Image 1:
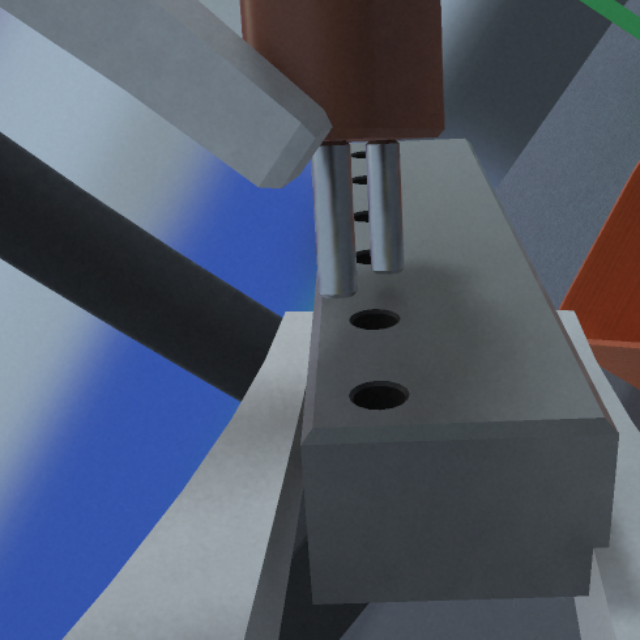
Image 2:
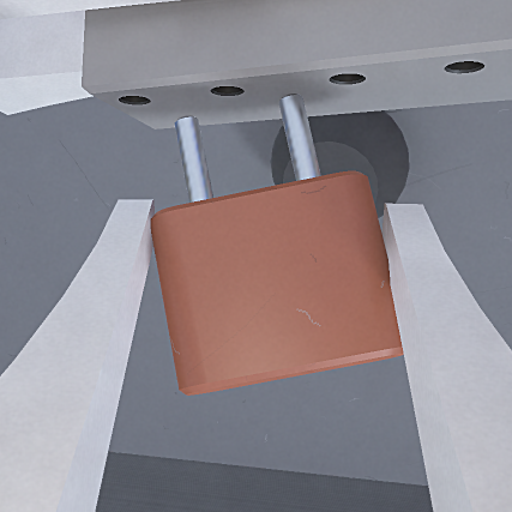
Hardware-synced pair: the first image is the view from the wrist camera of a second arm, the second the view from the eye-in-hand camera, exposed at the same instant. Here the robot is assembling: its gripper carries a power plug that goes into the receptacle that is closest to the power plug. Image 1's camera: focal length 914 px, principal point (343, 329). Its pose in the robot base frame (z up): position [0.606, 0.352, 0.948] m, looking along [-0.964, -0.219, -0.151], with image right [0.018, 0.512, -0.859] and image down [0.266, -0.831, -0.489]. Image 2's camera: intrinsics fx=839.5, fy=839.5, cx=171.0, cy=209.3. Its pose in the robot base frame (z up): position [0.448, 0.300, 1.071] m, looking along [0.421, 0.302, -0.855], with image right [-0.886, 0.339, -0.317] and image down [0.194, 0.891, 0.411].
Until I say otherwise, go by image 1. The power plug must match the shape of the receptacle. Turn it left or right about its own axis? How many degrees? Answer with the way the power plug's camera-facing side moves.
right, 19°
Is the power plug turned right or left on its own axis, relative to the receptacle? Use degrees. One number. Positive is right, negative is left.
-19
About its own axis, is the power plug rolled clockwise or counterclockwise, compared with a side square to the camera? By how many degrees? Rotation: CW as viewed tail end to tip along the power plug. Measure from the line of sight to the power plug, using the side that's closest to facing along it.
clockwise, 19°
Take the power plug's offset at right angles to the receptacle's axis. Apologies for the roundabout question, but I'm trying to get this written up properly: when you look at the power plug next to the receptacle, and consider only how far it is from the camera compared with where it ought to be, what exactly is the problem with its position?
It's too far from the camera
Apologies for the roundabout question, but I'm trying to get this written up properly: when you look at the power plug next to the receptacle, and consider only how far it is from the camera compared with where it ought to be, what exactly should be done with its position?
Move it closer to the camera
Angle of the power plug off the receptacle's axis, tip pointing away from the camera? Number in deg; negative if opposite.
-14
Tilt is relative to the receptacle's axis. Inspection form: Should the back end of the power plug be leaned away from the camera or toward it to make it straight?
The back end should be leaned 14° toward the camera.
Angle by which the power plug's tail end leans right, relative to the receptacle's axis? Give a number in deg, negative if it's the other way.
-1
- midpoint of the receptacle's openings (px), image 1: (376, 353)
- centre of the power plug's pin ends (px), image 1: (365, 283)
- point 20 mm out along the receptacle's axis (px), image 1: (370, 178)
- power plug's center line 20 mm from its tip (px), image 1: (357, 114)
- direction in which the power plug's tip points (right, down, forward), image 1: [0.05, 0.98, 0.19]
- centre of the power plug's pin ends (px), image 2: (237, 108)
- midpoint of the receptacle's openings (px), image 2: (179, 95)
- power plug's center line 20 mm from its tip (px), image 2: (260, 214)
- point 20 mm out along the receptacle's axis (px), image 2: (176, 201)
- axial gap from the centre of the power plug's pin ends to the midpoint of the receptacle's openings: 4 mm
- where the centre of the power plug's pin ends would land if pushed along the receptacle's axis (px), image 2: (238, 88)
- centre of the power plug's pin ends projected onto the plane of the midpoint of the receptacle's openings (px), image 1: (366, 311)
